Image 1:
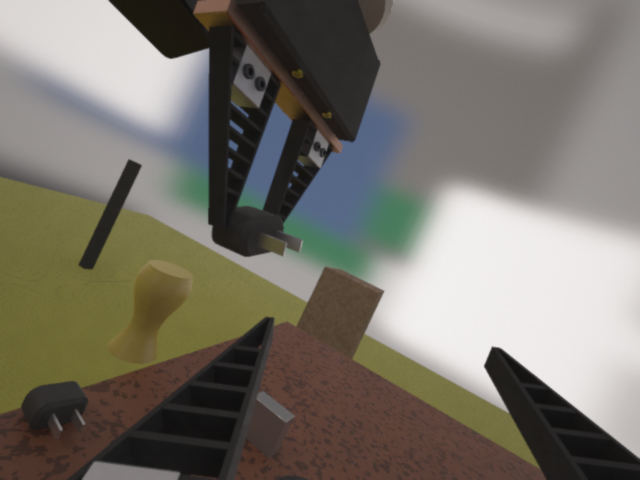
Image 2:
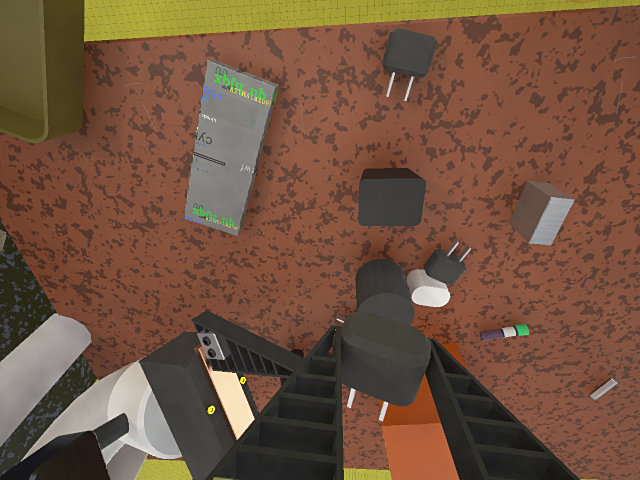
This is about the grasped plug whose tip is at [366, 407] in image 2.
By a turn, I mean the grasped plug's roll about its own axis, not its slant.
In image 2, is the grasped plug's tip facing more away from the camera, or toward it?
away
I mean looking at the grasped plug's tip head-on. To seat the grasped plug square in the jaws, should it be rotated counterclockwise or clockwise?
clockwise
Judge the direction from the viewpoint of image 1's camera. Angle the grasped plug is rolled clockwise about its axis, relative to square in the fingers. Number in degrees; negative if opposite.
-18
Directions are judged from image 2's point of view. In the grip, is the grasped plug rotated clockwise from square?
yes
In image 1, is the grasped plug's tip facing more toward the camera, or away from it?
toward
